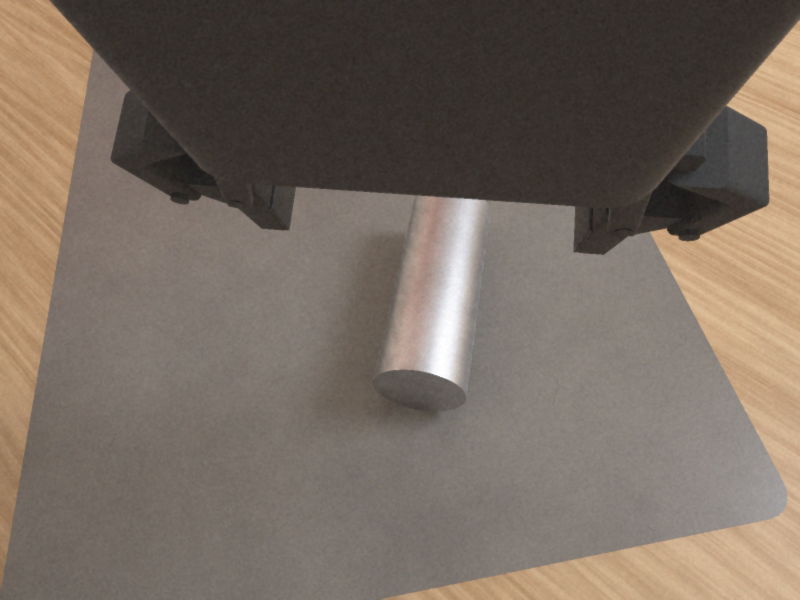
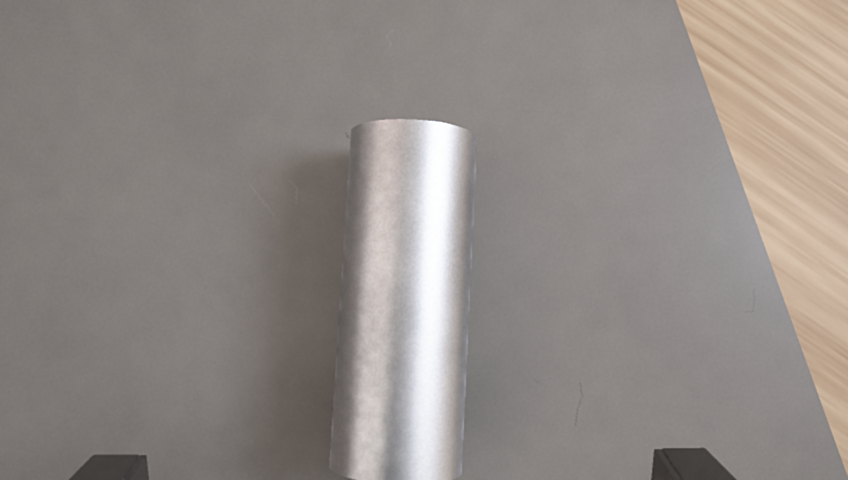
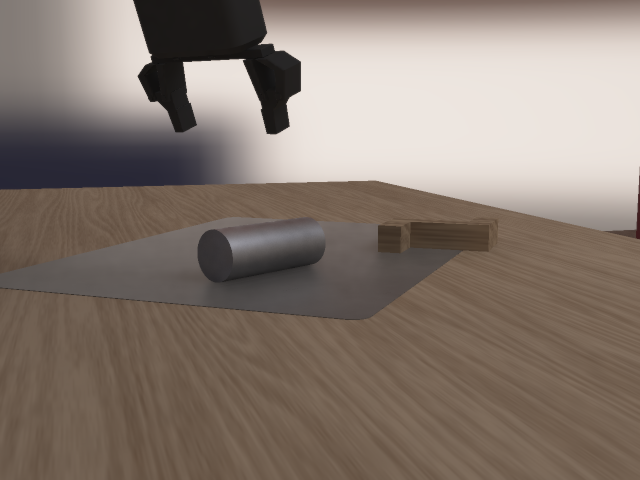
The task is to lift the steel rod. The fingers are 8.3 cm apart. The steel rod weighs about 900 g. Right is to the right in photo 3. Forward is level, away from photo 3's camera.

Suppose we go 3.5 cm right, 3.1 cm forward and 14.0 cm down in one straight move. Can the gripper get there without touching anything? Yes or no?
No
